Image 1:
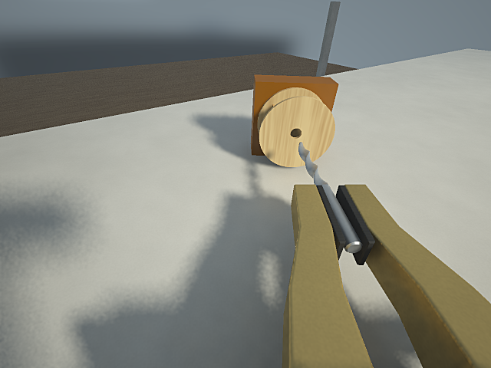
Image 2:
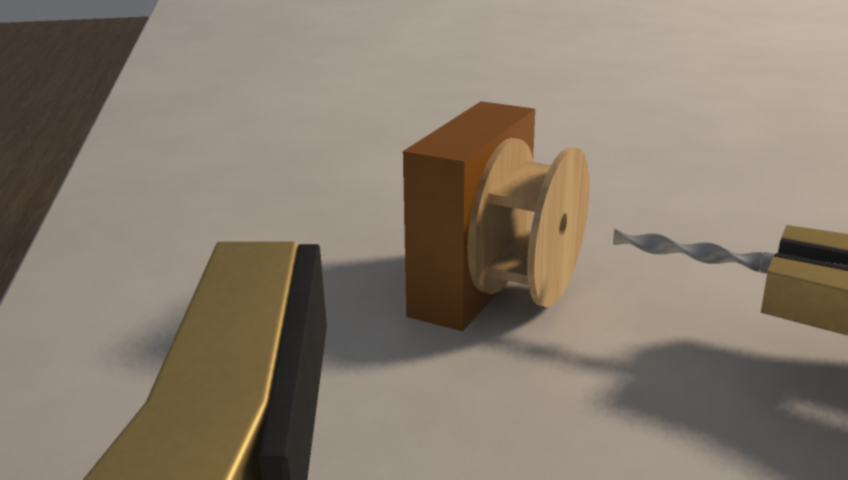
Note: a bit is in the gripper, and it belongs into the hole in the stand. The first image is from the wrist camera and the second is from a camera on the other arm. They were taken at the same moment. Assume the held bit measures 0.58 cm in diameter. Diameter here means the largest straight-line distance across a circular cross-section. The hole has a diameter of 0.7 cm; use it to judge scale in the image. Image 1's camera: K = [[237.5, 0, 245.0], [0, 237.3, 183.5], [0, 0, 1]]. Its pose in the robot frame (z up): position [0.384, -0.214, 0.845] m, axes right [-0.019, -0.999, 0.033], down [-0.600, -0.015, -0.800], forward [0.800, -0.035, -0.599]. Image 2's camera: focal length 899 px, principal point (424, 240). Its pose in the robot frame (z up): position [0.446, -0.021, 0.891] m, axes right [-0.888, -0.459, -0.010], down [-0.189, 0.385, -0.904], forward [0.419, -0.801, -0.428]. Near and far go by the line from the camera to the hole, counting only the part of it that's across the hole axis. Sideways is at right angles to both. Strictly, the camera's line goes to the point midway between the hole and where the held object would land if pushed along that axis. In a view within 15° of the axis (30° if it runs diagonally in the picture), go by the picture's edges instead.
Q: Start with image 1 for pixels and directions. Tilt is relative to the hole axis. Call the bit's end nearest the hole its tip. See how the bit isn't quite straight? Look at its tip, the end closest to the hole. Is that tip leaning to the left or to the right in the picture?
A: Left
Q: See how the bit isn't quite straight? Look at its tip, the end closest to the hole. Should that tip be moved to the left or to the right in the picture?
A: Right
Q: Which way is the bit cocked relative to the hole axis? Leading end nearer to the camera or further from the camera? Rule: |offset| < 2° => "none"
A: none
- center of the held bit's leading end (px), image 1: (300, 146)
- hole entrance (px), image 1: (296, 133)
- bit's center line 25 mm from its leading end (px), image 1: (313, 170)
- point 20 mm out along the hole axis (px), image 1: (302, 149)
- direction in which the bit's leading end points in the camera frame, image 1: [-0.06, -0.60, 0.80]
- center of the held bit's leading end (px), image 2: (614, 236)
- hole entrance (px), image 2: (563, 224)
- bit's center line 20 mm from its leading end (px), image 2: (686, 249)
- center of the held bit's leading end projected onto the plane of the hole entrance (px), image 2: (563, 227)
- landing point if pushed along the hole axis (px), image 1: (295, 134)
